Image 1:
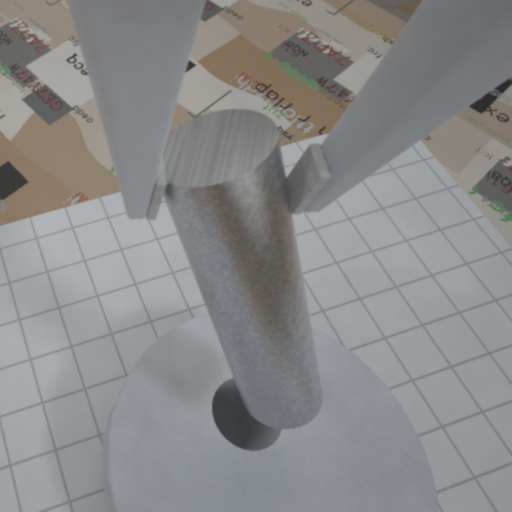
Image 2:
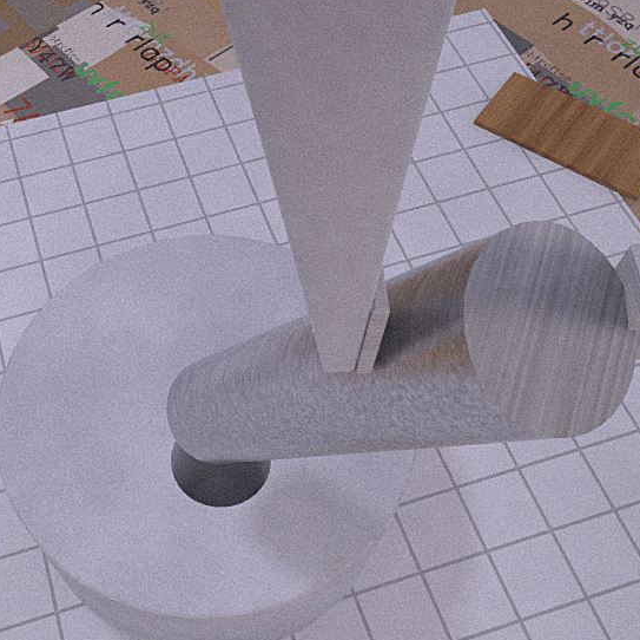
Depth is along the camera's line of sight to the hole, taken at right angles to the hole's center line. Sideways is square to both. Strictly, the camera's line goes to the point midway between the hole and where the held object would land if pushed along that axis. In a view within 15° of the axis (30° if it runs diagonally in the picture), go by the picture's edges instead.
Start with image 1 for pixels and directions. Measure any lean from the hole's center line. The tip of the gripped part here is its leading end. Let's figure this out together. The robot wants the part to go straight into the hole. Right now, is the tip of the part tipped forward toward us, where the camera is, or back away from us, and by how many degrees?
Back away from us, 16 degrees.

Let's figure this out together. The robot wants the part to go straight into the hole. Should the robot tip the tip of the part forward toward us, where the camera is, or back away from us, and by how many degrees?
Forward toward us, 16 degrees.

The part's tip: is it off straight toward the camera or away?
Away, by 16°.

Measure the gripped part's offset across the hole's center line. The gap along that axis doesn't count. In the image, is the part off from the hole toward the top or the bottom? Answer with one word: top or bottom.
top

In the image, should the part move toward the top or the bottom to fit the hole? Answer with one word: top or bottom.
bottom

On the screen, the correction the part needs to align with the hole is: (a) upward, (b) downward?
(b) downward

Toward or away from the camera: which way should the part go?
Toward the camera

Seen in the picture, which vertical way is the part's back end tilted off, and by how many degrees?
Up, 26°

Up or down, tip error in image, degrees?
Down 26°
